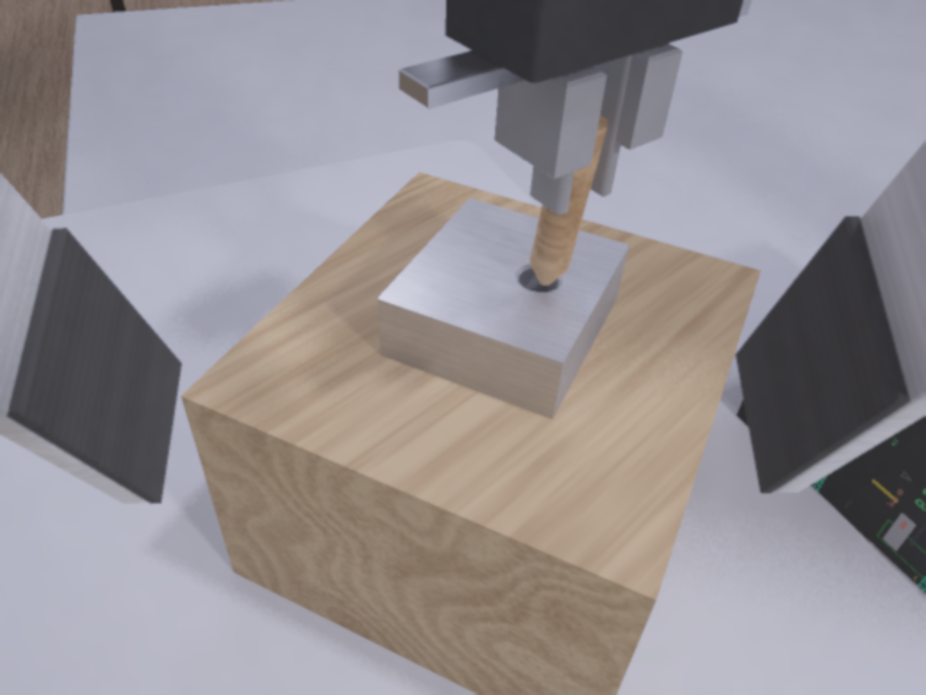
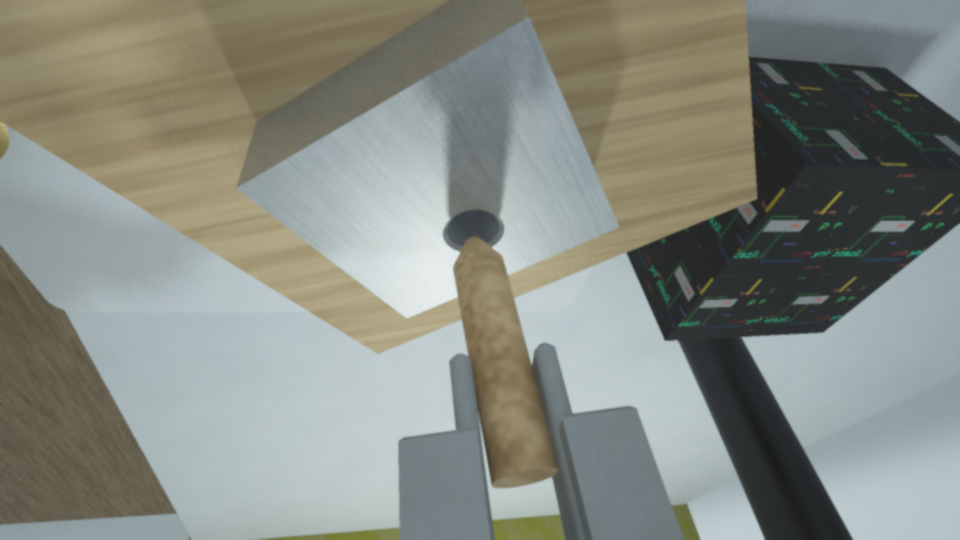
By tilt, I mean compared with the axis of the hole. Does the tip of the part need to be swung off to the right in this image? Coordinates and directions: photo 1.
Yes.

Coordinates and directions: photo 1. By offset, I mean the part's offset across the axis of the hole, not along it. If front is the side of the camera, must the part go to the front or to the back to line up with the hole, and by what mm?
To the back, 2.6 mm.

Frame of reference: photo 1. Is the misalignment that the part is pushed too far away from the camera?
No

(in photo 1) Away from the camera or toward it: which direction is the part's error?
Toward the camera.

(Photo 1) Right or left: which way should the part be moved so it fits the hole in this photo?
left

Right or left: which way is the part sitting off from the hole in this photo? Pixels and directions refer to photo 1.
right
